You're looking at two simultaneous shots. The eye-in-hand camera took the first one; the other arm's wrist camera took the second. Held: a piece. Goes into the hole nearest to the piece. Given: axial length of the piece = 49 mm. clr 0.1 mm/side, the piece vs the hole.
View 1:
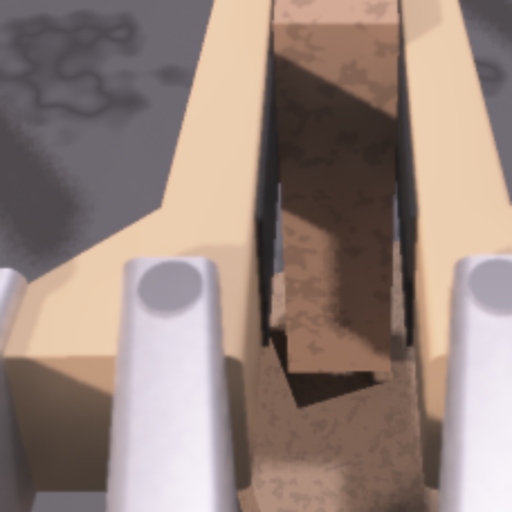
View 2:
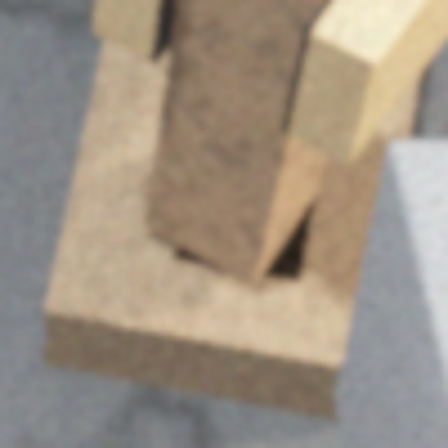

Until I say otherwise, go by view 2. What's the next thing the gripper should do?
Twist the piece 20 deg counterclockwise, as seen from its rear end. Move the piece 2 mm right and 1 mm farther from the camera. Then guide it straight in.
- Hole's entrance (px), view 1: (329, 353)
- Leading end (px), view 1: (339, 329)
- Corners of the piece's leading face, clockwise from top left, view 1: (291, 291), (386, 290), (390, 371), (288, 371)
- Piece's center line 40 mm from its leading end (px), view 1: (336, 62)
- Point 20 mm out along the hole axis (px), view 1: (332, 230)
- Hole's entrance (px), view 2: (246, 216)
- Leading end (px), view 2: (229, 209)
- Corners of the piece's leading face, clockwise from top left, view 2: (206, 135), (316, 193), (254, 286), (143, 225)
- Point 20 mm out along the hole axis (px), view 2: (263, 102)
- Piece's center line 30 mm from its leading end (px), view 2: (266, 31)
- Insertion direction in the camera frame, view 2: [0.09, 0.52, 0.85]
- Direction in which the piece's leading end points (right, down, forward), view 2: [0.06, 0.52, 0.85]
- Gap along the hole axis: 2 mm
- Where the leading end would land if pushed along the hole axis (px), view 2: (228, 222)
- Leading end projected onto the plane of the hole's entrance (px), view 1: (338, 343)
